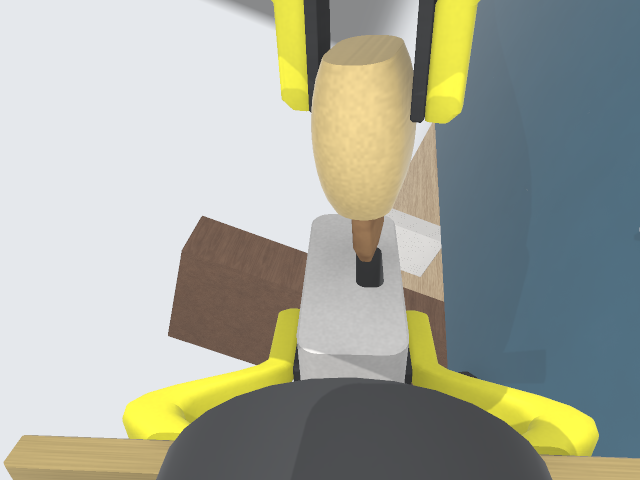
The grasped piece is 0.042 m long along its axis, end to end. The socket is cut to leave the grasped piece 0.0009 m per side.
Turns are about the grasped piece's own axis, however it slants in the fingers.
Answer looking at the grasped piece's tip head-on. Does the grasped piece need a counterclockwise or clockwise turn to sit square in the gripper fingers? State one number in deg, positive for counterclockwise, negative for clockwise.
0
